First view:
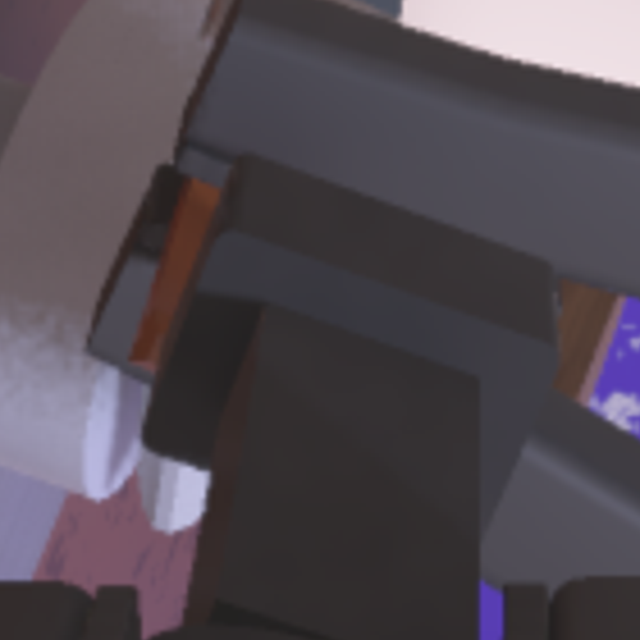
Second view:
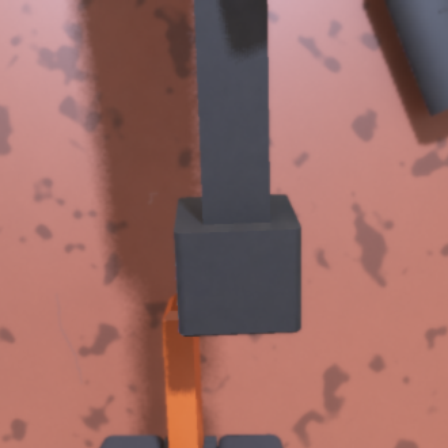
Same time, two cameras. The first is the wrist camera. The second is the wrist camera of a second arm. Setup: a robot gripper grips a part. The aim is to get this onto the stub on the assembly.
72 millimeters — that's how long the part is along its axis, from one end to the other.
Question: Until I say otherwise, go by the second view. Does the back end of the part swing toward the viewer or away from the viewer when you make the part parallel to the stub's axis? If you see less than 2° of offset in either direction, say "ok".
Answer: ok

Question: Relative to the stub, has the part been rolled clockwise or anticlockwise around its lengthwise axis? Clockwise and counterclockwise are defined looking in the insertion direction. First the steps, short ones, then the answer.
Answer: Across its leading end, its midline runs from (180, 310) to (294, 305)
Matched to the stub, that would run from (181, 308) to (294, 307)
So it's rolled about 4° anticlockwise
Final answer: Anticlockwise

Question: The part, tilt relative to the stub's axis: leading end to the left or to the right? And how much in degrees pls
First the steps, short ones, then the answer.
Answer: Leading end at (237, 308)
30 mm back along its center line: (230, 48)
If it were straight, that would be at (230, 48)
The difference has a component of 0.2 px to the left
At about 9.09 px/mm, that's 0.2 / 9.09 = 0.0 mm
Its back end leans asin(0.0 / 30) = 0° that way
Final answer: 0°

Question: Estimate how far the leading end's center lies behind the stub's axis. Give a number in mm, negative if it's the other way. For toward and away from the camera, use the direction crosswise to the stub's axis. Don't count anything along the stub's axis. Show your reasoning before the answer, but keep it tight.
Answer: The second view: leading end at (237, 308), stub at (180, 302)
The first view: leading end at (357, 310), stub at (212, 372)
Let g be the gap along the axis, d the offset away from the second view's camera, and s the offset to the right in the second view
s ≈ 7.1 mm
In the second view it looks -1.0 mm out along the axis: 0.96 g + 0.29 d - 0.01 s = -1.0
In the first view it looks 7.1 mm across the axis (right is positive): -0.99 d + 0.11 s = 7.1
Solving: g = 1.0 mm, d = -6.4 mm
Final answer: -6.4
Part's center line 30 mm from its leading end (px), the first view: (332, 563)
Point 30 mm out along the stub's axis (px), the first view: (148, 629)
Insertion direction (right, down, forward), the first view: [0.04, -0.36, 0.93]
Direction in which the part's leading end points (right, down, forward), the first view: [0.02, -0.36, 0.93]
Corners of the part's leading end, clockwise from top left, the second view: (182, 286), (287, 282), (302, 333), (178, 338)
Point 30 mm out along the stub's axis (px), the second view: (168, 58)
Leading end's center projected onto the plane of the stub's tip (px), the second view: (237, 315)
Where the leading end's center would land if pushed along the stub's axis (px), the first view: (358, 303)

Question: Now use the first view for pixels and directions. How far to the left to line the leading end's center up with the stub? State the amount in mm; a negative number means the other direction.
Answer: +7.4

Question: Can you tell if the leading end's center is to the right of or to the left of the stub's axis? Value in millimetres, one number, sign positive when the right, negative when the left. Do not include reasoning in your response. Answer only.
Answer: +7.4
